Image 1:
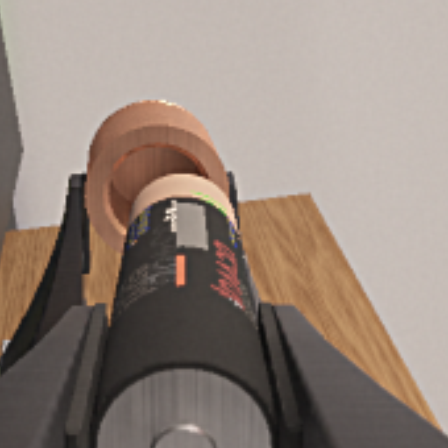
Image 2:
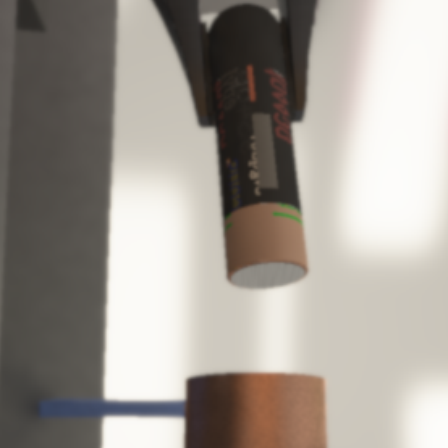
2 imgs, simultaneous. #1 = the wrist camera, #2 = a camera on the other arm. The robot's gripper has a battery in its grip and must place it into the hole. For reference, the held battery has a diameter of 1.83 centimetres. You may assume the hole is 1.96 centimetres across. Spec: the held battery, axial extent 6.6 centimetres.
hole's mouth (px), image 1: (157, 195)
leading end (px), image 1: (182, 224)
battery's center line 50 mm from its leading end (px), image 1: (183, 370)
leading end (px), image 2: (267, 276)
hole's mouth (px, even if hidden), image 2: (255, 380)
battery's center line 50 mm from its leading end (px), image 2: (249, 84)
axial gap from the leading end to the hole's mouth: 23.6 mm
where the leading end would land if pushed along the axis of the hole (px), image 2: (268, 382)
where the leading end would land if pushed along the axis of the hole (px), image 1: (171, 182)
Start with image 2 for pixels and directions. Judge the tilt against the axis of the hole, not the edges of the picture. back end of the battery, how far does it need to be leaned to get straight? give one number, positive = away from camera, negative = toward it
-2°
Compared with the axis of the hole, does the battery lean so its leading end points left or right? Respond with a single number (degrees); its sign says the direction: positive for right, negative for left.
5
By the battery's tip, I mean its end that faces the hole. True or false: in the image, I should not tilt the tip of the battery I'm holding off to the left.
False
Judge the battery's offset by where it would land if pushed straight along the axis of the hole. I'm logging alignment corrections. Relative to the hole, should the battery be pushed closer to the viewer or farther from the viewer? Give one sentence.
It should be pushed closer to the viewer.
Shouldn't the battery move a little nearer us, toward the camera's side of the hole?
Yes
